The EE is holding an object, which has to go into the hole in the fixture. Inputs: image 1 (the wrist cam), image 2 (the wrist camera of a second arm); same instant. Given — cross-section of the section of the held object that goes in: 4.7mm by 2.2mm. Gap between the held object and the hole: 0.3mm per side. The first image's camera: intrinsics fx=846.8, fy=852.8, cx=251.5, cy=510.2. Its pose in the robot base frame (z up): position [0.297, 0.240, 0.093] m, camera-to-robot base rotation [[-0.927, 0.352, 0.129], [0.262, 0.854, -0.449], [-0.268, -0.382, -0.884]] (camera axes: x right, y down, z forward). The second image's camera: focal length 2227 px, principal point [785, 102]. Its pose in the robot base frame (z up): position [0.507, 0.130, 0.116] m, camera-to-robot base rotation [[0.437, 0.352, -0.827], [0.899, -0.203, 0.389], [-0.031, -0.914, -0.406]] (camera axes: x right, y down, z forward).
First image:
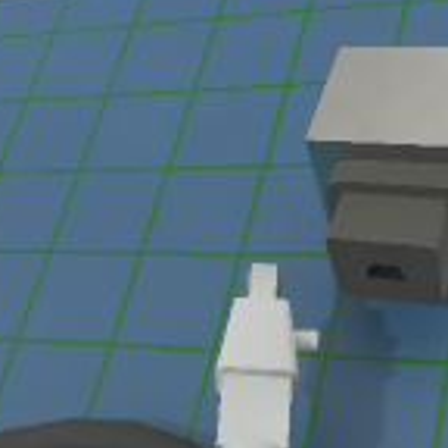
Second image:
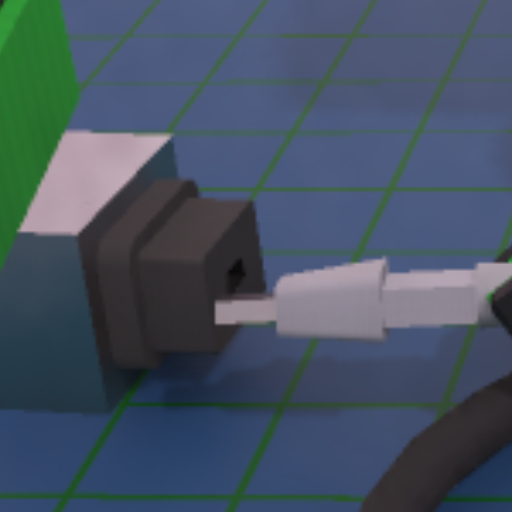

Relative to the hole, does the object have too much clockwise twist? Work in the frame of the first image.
Yes.
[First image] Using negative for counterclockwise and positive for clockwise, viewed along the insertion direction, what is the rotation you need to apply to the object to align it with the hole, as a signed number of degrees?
-17°
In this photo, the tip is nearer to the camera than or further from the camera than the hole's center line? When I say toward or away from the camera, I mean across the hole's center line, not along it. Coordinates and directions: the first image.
Further
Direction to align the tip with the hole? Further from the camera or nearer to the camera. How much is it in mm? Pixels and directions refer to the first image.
1.8 mm nearer
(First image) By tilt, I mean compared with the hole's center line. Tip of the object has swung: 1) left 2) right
1
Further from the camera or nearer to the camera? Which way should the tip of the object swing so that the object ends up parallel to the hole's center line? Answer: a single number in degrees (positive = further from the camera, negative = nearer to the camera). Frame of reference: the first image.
-4
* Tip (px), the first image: [264, 268]
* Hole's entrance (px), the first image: [385, 272]
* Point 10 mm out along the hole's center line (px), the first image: [364, 336]
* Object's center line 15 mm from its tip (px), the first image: [257, 368]
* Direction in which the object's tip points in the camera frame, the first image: [0.06, -0.93, 0.35]
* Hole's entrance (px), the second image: [235, 276]
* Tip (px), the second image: [217, 308]
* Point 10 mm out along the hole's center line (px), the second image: [322, 280]
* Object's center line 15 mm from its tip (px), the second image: [364, 301]
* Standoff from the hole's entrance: 4.5 mm
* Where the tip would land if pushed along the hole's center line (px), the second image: [176, 306]
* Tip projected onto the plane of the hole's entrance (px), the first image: [274, 241]
